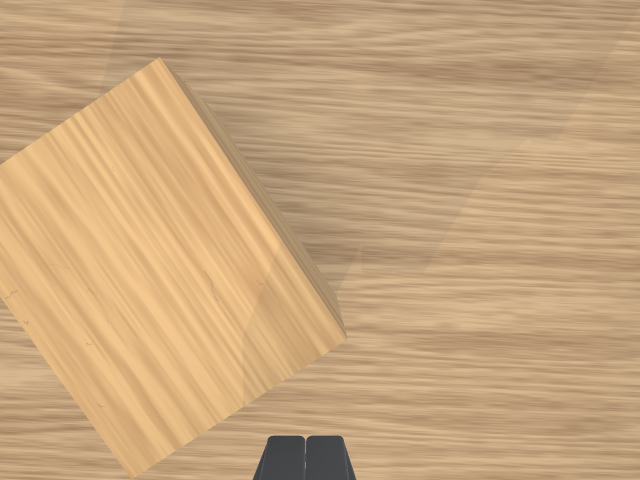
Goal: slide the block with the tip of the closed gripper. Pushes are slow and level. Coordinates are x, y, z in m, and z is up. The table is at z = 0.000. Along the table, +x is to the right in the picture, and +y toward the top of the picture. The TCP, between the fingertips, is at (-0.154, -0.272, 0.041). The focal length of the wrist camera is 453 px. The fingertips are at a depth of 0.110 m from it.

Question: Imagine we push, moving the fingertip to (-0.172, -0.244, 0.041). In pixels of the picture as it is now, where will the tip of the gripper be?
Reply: (228, 363)

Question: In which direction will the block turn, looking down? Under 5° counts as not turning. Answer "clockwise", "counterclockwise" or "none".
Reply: none
